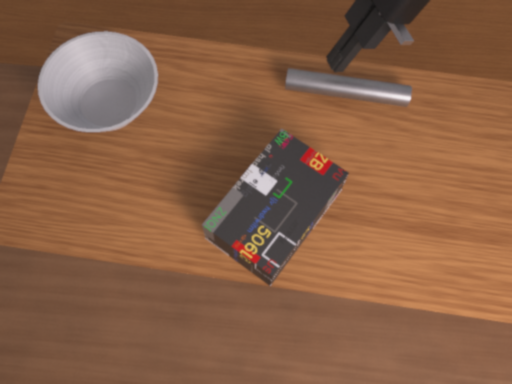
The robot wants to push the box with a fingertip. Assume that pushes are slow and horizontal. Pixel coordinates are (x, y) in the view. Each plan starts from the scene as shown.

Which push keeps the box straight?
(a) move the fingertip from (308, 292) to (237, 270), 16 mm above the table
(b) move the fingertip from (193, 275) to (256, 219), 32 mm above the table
(b)

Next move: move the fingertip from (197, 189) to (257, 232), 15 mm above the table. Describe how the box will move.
It slides, and turns counterclockwise by about 35° (seen from above).

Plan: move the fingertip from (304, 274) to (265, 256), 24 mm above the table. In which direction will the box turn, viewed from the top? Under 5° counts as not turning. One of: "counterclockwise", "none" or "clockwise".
clockwise
